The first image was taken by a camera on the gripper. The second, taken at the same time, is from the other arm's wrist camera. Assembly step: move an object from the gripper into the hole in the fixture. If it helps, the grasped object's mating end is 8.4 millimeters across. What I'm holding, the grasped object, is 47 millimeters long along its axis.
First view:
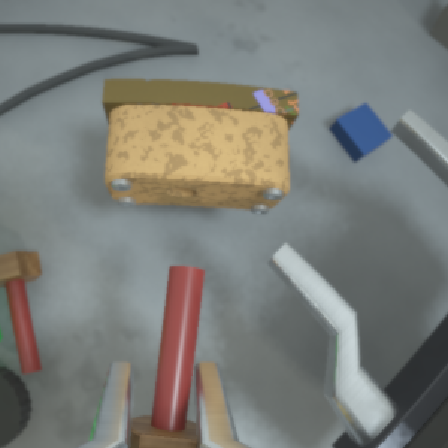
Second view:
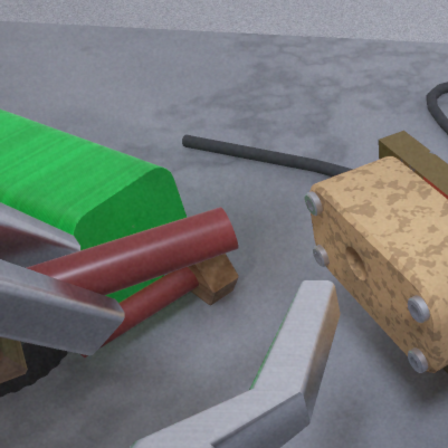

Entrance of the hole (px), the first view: x=181, y=192
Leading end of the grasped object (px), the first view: x=187, y=268
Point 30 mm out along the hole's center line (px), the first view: x=177, y=290
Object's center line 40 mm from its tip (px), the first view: x=166, y=436
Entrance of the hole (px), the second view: x=356, y=263
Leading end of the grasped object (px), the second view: x=229, y=228
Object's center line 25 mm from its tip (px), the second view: x=80, y=277
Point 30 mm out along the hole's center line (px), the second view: x=236, y=319
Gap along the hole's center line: 26.7 mm
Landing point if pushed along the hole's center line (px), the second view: x=351, y=180
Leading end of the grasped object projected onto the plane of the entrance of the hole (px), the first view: x=190, y=162

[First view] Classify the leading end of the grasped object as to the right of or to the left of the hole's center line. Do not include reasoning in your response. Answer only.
Right

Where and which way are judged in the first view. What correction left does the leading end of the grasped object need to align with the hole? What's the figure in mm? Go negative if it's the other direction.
2.3

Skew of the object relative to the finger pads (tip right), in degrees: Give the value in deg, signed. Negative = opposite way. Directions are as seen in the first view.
7

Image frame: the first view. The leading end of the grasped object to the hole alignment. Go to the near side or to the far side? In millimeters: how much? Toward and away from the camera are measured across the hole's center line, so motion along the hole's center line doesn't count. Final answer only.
Far side, 25.2 mm

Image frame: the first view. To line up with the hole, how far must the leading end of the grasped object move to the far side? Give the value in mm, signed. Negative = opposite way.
25.2

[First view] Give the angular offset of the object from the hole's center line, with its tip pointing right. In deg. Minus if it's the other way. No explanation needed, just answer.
4

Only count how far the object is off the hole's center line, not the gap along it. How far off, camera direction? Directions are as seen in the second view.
18.5 mm too close to the camera.

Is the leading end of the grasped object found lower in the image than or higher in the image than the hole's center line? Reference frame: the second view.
Higher

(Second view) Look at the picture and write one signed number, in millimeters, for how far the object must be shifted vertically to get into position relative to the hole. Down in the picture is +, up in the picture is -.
+17.3 mm

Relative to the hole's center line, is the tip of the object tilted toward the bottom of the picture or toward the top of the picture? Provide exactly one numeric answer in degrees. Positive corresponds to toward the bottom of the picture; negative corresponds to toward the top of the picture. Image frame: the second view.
3
